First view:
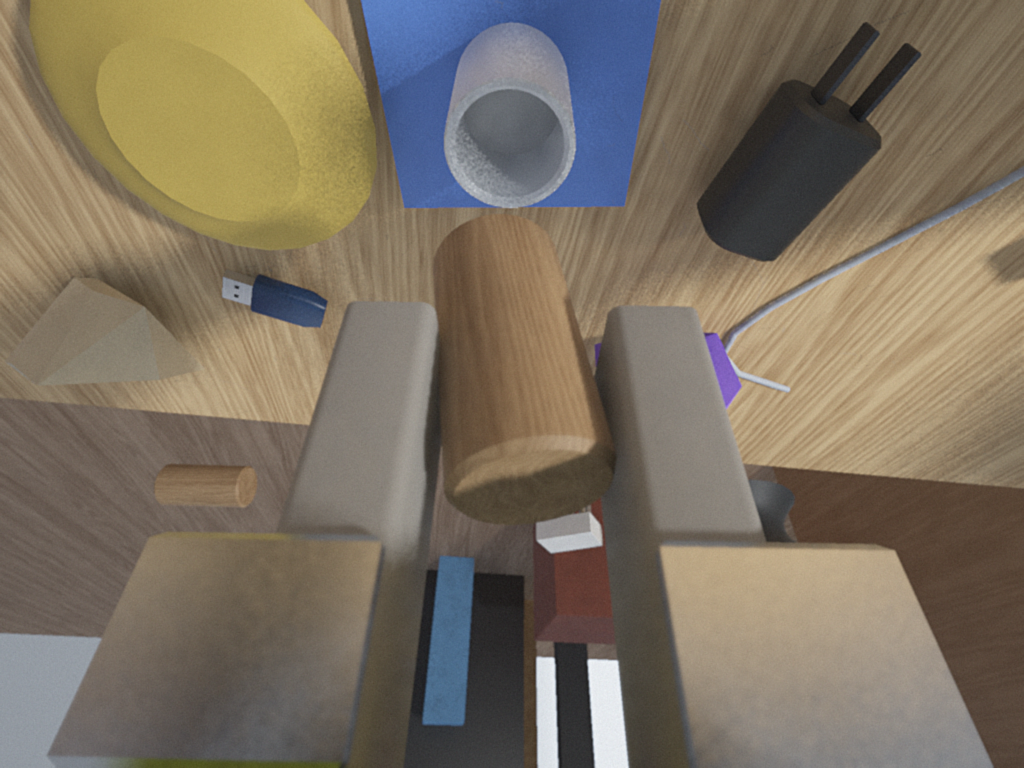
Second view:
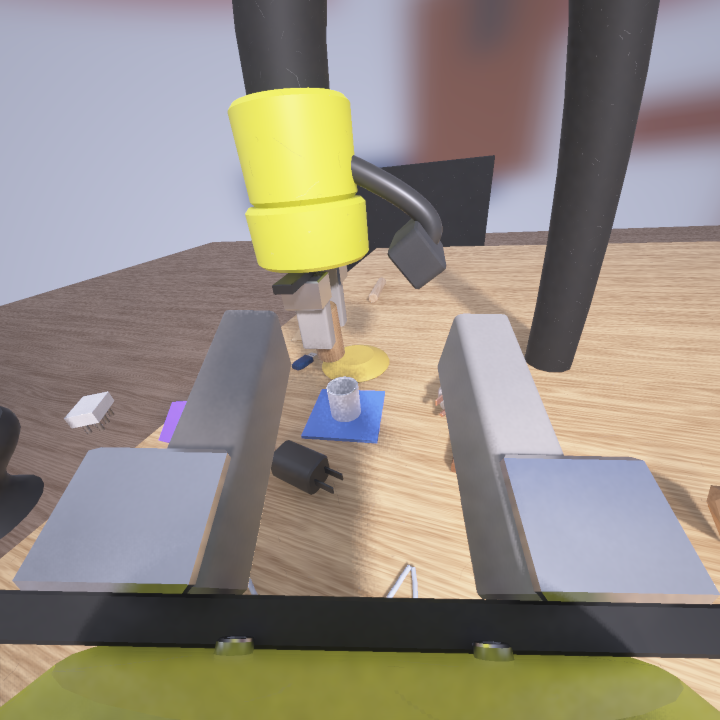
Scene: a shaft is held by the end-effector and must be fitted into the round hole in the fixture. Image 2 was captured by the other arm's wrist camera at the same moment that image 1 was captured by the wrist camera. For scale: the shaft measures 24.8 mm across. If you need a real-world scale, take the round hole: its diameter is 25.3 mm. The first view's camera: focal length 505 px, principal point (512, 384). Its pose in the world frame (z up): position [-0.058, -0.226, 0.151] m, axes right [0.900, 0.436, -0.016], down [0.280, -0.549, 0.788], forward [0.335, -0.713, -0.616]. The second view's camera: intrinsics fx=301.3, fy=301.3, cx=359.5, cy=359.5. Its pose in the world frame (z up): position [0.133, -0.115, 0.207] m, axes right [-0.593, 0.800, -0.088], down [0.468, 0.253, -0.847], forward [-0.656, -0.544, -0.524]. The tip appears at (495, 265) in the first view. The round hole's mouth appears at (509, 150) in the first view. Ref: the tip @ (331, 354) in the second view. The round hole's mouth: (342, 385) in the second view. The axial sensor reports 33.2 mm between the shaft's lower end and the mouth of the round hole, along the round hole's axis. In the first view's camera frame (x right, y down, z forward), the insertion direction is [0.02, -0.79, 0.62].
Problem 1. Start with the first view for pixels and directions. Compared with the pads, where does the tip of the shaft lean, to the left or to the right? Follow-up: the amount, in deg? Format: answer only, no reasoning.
Left, 8°
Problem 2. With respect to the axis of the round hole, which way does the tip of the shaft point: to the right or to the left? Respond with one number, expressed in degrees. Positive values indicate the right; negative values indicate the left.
-8
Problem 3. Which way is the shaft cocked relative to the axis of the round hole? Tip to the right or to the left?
Left
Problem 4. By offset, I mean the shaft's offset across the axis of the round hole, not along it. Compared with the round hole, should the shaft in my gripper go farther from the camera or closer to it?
It should go closer to the camera.
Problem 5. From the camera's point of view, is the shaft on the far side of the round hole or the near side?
The far side
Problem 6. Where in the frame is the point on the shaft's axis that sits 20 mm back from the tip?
(507, 337)
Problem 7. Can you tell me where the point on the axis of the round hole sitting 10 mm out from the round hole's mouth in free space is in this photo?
(508, 173)
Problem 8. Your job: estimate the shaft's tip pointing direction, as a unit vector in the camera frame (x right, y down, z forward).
[-0.13, -0.78, 0.61]
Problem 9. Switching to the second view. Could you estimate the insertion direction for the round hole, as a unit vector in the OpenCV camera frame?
[0.09, 0.85, 0.52]
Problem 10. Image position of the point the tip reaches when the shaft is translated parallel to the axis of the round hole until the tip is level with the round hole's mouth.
(336, 383)
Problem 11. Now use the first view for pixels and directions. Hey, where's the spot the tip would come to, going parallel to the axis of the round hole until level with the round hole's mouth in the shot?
(500, 176)
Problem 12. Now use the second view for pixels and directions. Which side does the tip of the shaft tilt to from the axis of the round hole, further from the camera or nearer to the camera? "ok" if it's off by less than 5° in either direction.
Further
